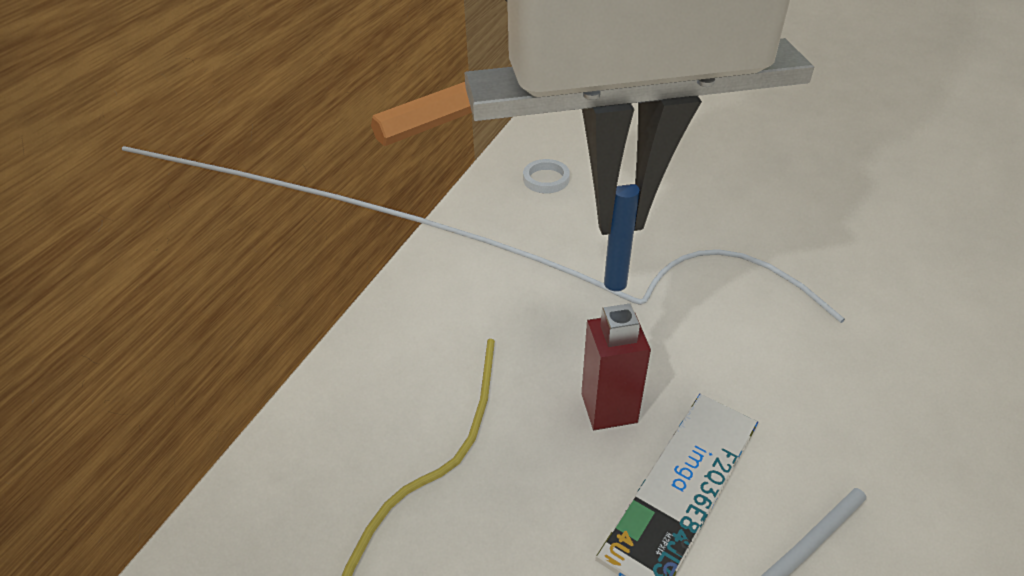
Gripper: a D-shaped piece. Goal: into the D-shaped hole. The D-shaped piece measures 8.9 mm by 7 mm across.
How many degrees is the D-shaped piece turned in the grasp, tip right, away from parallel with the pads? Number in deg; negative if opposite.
0
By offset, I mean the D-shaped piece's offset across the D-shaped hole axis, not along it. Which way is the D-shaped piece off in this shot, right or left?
It's off to the left.
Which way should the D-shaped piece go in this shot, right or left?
It should go right.
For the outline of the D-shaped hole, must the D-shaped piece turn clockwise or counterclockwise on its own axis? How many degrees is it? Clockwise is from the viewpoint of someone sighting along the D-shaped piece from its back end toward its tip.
0°
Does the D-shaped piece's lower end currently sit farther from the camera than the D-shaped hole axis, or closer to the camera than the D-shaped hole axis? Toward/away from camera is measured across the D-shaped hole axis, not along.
closer
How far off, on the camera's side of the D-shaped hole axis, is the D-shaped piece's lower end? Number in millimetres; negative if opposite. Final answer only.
+3.6
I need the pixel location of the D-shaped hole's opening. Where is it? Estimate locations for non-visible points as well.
[620, 315]
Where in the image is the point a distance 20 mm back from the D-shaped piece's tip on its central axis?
[619, 243]
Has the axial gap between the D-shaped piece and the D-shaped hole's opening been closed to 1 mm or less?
no
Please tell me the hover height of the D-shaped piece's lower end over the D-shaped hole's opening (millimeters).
20.9
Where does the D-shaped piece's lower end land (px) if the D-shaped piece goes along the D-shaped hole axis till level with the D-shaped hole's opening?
[611, 320]
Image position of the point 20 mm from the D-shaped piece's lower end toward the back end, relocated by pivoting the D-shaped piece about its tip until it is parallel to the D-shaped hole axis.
[619, 243]
